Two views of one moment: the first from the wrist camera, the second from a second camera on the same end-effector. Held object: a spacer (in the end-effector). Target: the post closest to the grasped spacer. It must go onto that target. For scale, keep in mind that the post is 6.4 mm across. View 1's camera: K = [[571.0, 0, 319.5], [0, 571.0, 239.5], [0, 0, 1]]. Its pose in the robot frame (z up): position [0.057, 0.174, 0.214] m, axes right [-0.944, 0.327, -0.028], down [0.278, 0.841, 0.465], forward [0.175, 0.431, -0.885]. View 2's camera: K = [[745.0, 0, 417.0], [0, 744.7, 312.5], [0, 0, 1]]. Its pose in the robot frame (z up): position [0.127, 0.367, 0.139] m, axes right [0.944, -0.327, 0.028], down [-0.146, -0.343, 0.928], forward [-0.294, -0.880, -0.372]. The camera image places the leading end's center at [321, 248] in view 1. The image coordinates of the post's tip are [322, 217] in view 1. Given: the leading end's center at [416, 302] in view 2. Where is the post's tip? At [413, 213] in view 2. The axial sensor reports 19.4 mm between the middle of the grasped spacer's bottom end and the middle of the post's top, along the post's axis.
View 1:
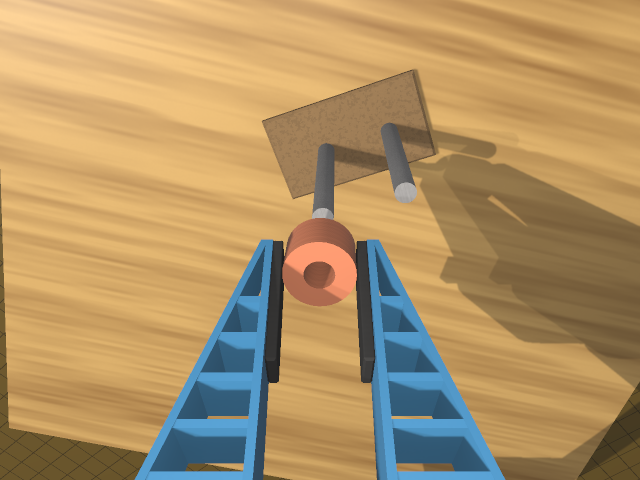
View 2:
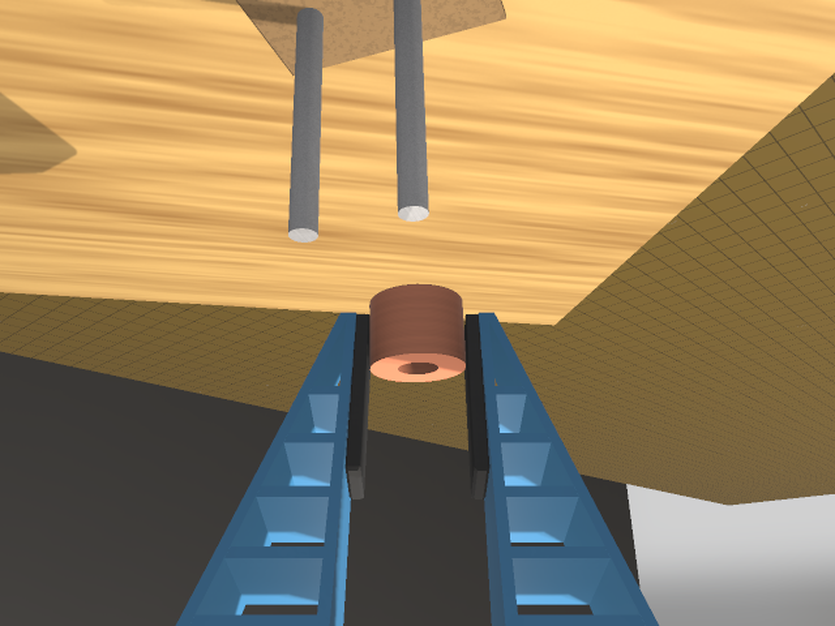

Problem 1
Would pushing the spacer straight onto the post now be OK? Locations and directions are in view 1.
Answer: Yes. It's lined up and straight, so slide it straight on.
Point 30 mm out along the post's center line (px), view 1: [320, 270]
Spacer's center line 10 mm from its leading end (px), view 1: [319, 267]
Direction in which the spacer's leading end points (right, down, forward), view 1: [0.03, -0.46, 0.89]
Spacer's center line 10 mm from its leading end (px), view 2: [417, 350]
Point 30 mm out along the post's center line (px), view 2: [417, 353]
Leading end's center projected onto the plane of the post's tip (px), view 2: [413, 214]
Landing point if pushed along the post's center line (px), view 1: [322, 216]
